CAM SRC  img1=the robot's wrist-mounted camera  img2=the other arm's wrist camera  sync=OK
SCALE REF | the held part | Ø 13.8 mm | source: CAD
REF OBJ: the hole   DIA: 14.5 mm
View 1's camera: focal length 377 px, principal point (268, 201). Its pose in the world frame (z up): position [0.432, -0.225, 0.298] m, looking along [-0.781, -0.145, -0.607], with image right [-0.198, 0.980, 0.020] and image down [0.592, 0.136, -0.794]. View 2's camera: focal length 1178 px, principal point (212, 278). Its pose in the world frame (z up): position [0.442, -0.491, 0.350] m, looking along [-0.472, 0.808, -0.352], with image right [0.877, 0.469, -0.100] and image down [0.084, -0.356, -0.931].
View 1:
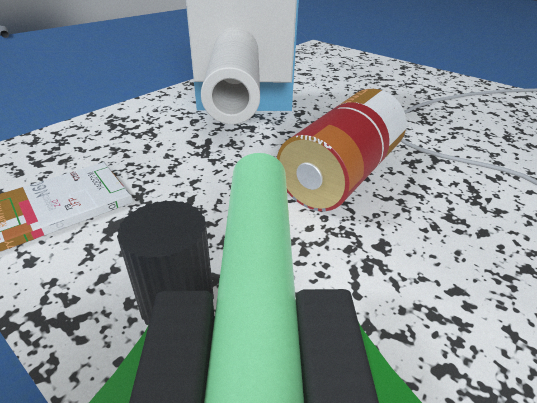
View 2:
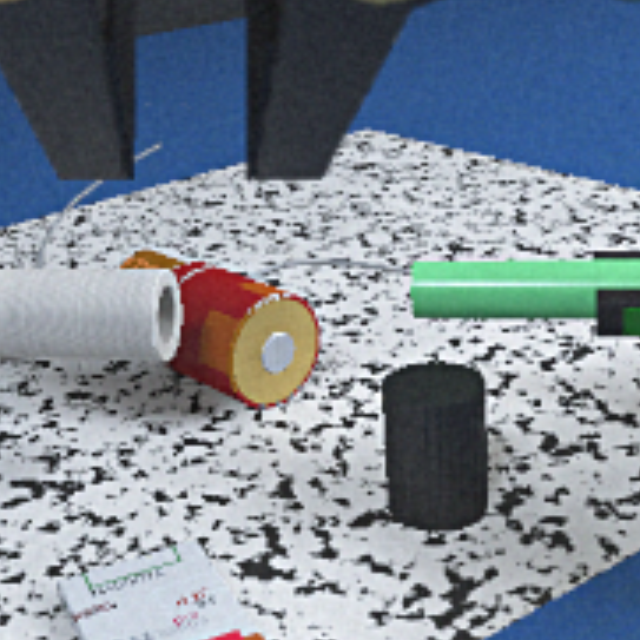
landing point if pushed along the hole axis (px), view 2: (178, 289)
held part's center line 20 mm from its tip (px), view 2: (500, 290)
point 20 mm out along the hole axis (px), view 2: (247, 316)
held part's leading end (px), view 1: (259, 175)
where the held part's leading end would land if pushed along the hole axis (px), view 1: (257, 90)
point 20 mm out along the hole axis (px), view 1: (227, 120)
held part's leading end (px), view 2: (414, 289)
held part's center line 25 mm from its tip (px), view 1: (257, 241)
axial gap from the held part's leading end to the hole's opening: 59.2 mm
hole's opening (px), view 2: (168, 315)
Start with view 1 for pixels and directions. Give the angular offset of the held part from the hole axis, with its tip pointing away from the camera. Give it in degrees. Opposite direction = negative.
0
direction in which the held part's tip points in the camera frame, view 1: [-0.01, -0.60, 0.80]
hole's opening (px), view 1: (230, 97)
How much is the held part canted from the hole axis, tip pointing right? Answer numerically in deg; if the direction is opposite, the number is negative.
+1
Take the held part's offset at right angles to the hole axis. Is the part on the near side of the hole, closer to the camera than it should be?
Yes
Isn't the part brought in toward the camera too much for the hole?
Yes
